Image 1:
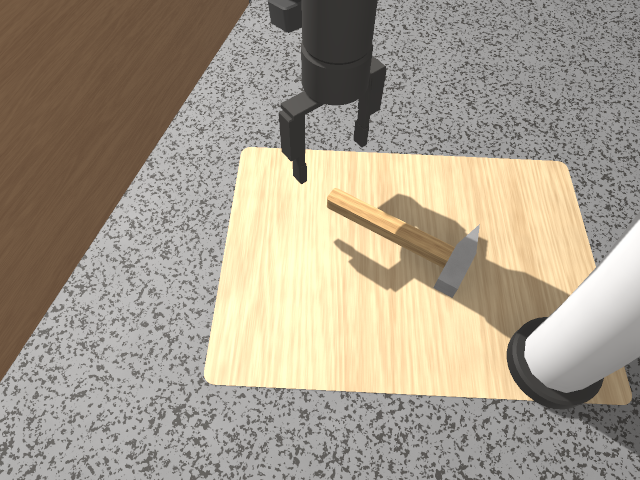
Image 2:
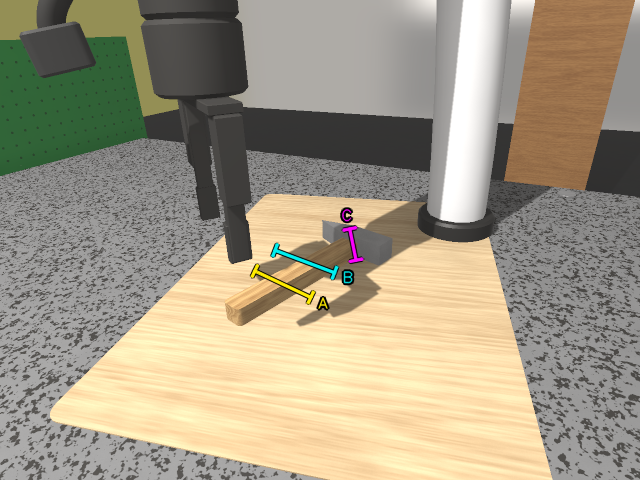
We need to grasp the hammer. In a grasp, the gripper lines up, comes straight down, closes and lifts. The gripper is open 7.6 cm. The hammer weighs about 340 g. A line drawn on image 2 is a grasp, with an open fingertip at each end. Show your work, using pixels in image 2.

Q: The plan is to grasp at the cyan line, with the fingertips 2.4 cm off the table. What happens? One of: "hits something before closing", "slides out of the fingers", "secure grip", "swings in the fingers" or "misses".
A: Open fingertips: (275, 250) and (334, 272)
Way in: clear.
Between the pads: nothing. They close 0.6 cm short of it.
Answer: misses
